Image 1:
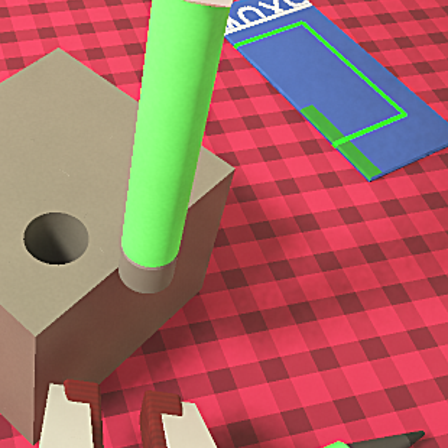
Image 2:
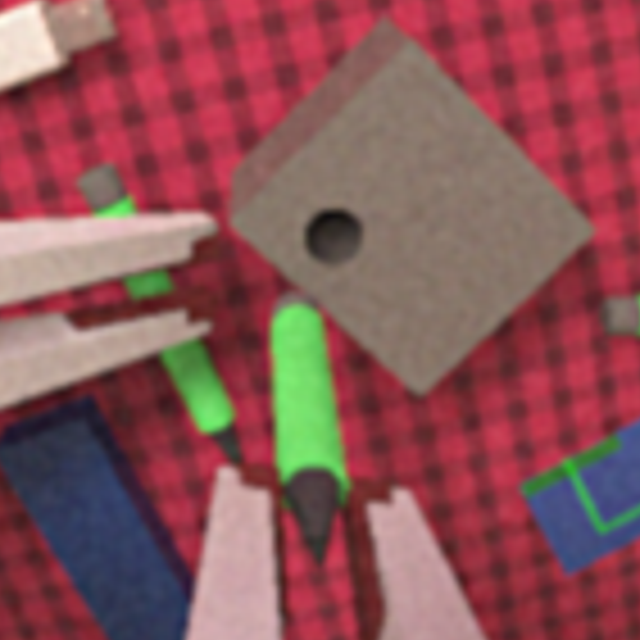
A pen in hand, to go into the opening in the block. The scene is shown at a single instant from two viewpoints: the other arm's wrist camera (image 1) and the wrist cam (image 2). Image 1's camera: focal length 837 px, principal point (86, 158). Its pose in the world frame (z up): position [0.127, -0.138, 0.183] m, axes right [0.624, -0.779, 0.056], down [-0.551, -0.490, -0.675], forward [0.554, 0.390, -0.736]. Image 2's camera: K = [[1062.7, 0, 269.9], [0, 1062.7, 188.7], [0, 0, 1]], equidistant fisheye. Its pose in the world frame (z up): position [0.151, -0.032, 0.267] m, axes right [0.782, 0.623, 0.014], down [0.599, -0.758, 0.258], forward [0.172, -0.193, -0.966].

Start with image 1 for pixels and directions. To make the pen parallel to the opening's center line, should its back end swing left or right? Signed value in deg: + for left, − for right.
-0.6
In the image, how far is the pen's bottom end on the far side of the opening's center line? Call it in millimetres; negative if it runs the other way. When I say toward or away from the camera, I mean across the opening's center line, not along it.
-6
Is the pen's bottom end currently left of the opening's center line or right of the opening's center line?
Right
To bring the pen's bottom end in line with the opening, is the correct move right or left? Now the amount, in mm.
Left, 18 mm
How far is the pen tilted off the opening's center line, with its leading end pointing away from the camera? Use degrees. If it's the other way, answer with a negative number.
0.2
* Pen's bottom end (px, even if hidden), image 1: (145, 273)
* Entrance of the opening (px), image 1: (56, 237)
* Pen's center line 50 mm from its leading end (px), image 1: (177, 84)
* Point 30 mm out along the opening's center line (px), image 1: (61, 134)
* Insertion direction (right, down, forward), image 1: [-0.06, 0.68, 0.74]
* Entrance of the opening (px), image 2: (333, 236)
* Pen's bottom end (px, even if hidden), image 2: (296, 313)
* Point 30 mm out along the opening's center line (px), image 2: (344, 284)
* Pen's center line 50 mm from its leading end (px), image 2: (305, 413)
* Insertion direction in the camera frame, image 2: [-0.01, -0.26, 0.97]
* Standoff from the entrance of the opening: 0 mm
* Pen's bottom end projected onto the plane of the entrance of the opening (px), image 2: (296, 313)
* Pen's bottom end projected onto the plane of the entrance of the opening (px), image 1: (145, 273)
